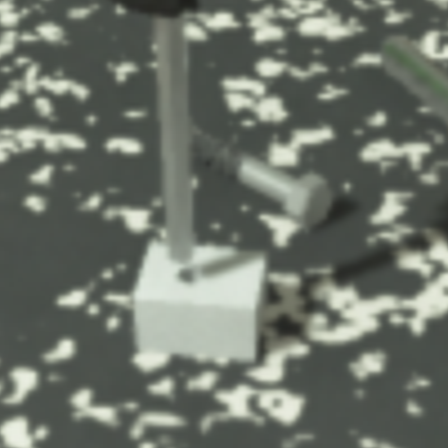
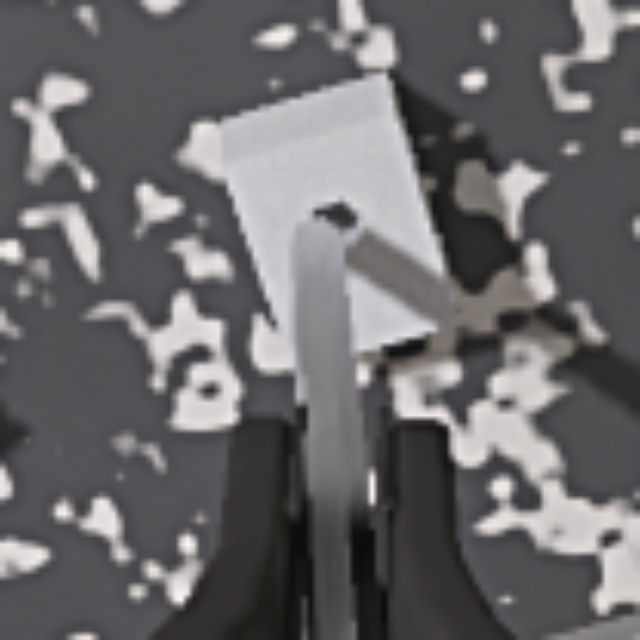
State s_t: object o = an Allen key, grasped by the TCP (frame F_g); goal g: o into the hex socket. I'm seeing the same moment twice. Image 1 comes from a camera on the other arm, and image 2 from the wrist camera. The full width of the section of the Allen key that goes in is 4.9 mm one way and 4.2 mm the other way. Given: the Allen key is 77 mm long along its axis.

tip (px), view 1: (181, 257)
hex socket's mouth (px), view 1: (191, 274)
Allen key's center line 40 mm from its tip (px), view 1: (170, 37)
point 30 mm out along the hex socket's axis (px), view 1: (184, 123)
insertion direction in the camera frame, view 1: [0.03, 0.67, 0.74]
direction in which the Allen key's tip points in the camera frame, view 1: [0.02, 0.68, 0.74]
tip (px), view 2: (315, 240)
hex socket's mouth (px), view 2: (336, 229)
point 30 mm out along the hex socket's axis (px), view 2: (347, 372)
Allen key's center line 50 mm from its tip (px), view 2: (336, 523)
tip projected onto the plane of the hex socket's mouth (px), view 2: (314, 220)
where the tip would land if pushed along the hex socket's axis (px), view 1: (182, 279)
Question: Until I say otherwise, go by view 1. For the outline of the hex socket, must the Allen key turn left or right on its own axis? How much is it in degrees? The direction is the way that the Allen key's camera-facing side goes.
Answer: Unclear from this view: probably between 14° left and 14° right. A closer look or another angle would help.
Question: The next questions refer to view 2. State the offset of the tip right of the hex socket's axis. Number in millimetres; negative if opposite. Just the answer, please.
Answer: -1.9
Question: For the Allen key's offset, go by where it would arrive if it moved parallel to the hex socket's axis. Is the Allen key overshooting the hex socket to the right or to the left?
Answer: left
